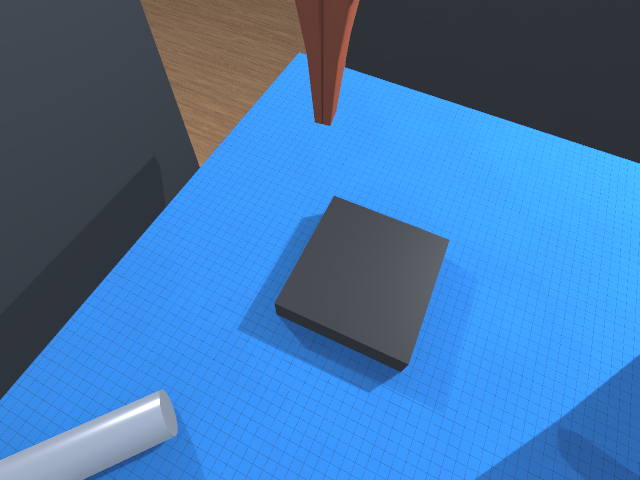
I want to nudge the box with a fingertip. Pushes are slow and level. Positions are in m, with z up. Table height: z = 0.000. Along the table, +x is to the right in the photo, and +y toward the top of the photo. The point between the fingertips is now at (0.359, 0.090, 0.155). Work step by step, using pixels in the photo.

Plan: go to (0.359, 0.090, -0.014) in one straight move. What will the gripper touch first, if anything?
Path of the gripper's tip: (325, 117) to (318, 245)
Height above the table: 0.155 m to -0.014 m
After 0.128 m, a finger hits the box at (319, 229).
Answer: The box
